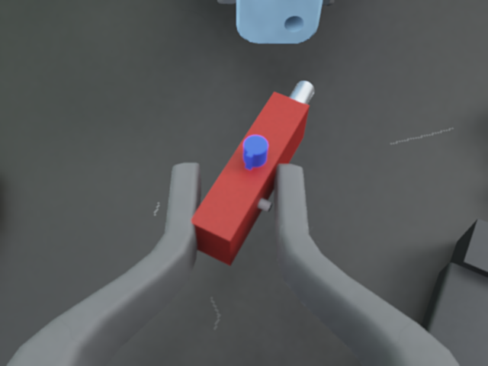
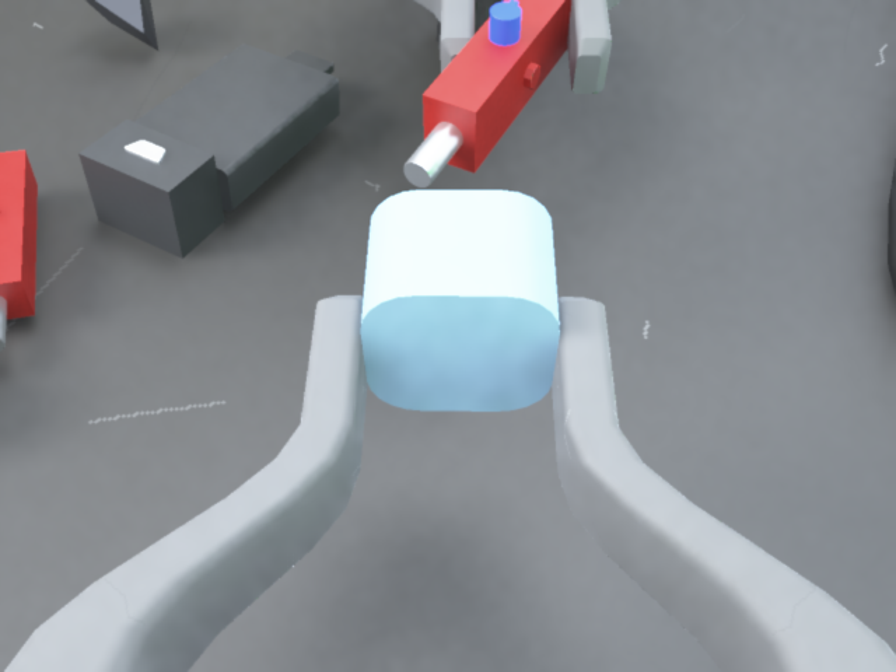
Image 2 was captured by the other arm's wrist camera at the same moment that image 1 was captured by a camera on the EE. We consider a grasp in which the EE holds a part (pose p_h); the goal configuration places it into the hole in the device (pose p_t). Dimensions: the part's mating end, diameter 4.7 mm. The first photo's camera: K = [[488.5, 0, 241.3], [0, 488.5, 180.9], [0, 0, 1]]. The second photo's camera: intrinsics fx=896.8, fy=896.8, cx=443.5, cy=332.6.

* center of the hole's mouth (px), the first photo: (294, 24)
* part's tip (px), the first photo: (305, 88)
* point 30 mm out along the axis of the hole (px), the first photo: (301, 110)
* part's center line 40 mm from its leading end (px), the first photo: (228, 215)
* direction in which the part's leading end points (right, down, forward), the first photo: [0.46, -0.74, 0.49]
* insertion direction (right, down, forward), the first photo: [0.01, -0.84, 0.54]
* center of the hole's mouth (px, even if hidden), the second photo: (426, 270)
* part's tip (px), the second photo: (417, 175)
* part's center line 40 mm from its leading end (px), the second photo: (532, 31)
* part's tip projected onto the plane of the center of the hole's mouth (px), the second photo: (411, 282)
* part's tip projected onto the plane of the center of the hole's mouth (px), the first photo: (300, 31)
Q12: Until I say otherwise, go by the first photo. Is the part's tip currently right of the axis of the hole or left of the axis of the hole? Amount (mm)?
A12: right, 1.6 mm
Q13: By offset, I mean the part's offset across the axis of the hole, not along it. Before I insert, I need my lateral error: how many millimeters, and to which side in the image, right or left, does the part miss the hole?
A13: 1.6 mm, right
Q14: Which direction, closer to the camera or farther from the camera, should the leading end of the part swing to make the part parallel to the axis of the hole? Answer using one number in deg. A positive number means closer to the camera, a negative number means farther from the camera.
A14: 5
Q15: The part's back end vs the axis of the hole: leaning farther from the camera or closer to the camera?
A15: closer
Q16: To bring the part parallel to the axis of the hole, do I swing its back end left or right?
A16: right
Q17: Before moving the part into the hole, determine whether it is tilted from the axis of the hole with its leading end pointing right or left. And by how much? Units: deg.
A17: right, 27 degrees
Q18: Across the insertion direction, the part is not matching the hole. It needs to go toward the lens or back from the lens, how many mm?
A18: Toward the lens, 2.8 mm.
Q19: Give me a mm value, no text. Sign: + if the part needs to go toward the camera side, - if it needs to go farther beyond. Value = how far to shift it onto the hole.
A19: 2.8
